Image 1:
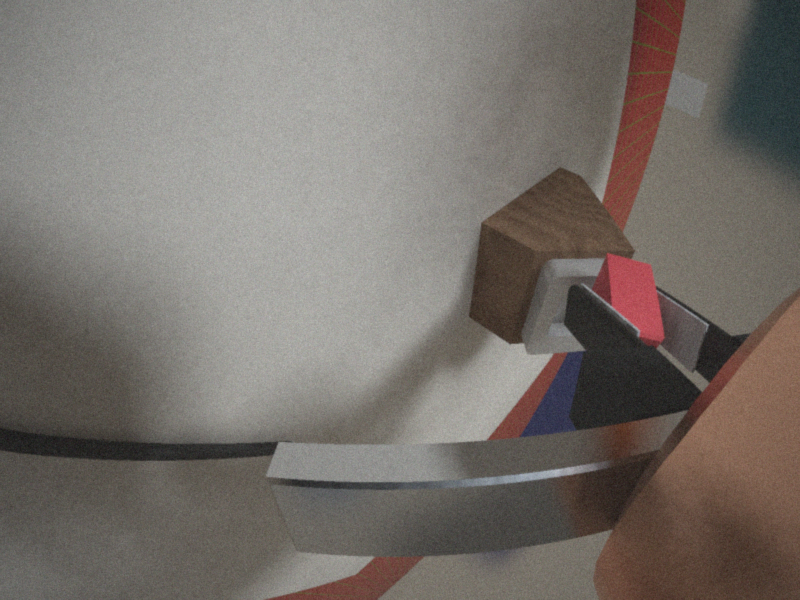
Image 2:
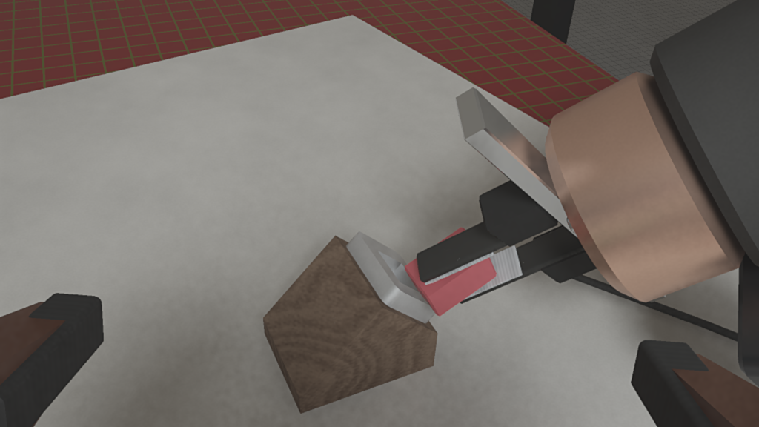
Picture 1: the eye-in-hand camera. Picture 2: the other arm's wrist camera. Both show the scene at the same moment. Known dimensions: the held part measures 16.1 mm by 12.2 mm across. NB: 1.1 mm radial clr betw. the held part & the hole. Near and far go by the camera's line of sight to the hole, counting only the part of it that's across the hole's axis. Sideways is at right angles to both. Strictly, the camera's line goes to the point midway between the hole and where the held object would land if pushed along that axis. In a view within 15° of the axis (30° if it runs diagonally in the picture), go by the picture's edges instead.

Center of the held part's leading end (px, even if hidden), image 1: x=618, y=280
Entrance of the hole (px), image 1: x=576, y=316
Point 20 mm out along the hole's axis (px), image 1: x=598, y=374
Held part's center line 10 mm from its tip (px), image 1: x=621, y=308
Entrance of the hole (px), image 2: x=400, y=272
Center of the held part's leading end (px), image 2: x=420, y=292
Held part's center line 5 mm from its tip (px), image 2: x=432, y=283
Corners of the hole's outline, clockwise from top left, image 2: x=377, y=250, x=401, y=263, x=424, y=295, x=400, y=282
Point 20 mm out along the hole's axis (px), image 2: x=438, y=231
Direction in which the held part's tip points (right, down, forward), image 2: [-0.82, 0.56, -0.07]
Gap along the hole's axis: 3.4 mm
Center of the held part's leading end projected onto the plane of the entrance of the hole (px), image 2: x=413, y=299
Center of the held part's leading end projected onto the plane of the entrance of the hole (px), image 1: x=613, y=271
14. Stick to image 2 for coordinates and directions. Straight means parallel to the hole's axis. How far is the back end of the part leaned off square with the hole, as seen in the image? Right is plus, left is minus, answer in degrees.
12°
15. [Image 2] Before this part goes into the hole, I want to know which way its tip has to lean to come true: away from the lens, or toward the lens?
Away from the lens
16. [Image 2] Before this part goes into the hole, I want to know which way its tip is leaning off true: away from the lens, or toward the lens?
Toward the lens
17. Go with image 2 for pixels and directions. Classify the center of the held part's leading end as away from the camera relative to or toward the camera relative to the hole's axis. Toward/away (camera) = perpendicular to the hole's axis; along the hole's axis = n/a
Toward
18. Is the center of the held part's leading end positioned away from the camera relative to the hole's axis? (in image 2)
No
